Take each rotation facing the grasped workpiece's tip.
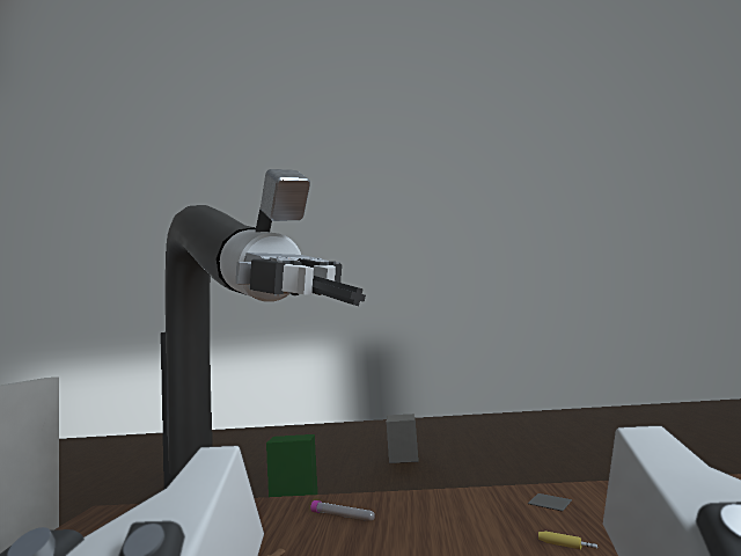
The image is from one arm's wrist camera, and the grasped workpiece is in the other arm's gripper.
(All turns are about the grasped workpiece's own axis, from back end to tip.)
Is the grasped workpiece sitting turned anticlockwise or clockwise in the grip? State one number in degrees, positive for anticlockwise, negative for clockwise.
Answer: -12
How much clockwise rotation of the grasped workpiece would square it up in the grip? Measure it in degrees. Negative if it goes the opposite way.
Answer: -12
